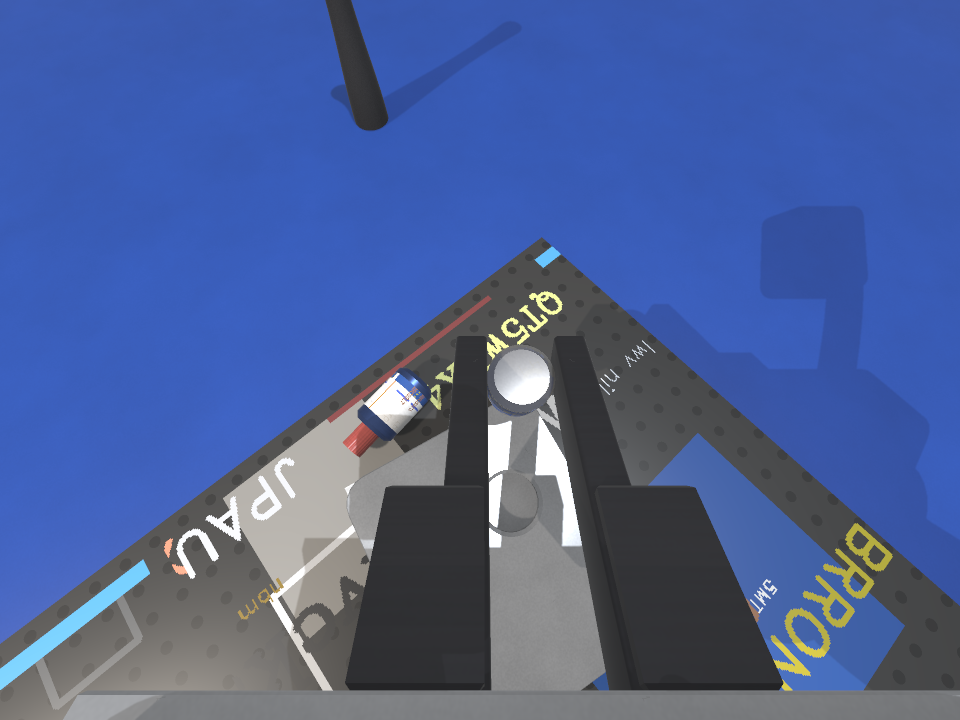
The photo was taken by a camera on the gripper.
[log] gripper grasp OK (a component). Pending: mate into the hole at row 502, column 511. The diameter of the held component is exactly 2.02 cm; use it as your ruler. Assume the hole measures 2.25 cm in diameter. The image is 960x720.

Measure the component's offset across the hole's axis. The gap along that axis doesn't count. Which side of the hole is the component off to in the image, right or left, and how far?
Left, 1.4 mm

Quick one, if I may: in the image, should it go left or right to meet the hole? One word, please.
right

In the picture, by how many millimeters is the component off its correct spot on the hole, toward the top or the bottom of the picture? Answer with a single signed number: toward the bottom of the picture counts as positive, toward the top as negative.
-40.8 mm

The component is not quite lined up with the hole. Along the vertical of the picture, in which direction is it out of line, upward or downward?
Upward

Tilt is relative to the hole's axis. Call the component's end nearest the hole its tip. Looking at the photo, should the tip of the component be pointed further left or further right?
It should be pointed further left.

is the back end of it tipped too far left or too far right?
left

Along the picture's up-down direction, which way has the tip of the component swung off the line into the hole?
Upward
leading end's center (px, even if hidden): (514, 388)
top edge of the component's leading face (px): (514, 366)
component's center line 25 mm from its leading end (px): (521, 377)
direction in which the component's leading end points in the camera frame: [0.00, 0.19, 0.98]

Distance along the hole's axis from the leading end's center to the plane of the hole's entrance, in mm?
Hard to tell when looking along the axis: about 22 to 39 mm. A side view would settle it.
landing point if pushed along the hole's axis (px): (506, 399)
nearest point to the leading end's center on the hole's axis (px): (521, 509)
